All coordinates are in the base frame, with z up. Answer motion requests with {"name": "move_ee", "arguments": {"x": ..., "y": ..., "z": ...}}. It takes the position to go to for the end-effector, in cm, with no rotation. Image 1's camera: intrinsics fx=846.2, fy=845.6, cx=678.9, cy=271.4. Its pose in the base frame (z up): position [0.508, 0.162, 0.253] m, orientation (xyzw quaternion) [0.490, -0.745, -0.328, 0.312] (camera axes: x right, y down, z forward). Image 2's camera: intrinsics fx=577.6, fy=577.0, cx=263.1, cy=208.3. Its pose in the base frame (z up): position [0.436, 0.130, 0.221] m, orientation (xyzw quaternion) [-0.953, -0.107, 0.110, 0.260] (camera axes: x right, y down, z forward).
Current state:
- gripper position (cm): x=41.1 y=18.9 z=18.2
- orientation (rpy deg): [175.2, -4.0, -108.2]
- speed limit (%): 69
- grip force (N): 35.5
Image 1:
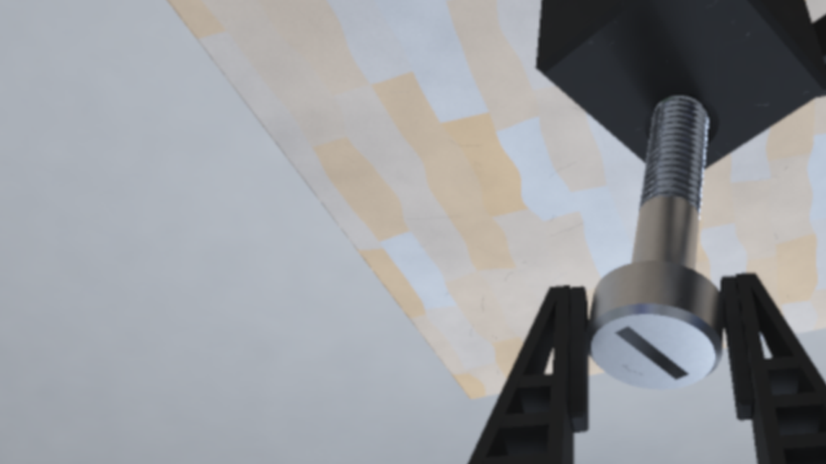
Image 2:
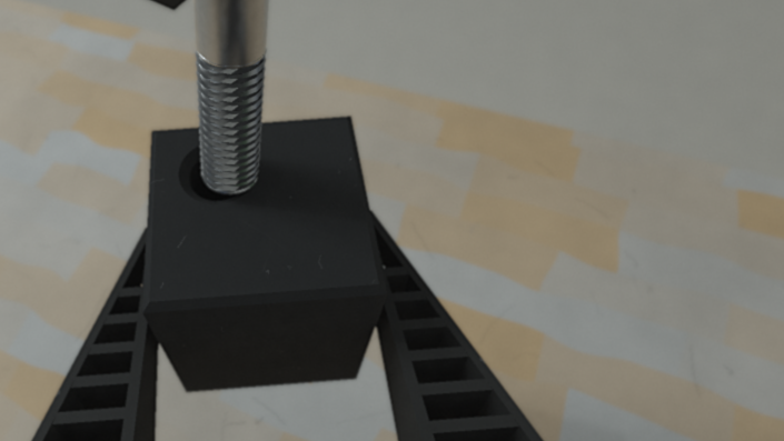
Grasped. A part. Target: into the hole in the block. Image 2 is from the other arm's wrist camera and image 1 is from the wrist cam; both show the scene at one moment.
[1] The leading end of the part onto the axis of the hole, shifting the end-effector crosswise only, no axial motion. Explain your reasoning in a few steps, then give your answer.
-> Now at x=41.1 y=18.9 z=18.2
Move by x=-0.3 y=0.1 z=0.0
x: 41.1 - 0.3 = 40.8
y: 18.9 + 0.1 = 19.0
z: 18.2 + 0.0 = 18.2
So: {"name": "move_ee", "arguments": {"x": 40.8, "y": 19.0, "z": 18.2}}
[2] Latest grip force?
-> 35.5 N
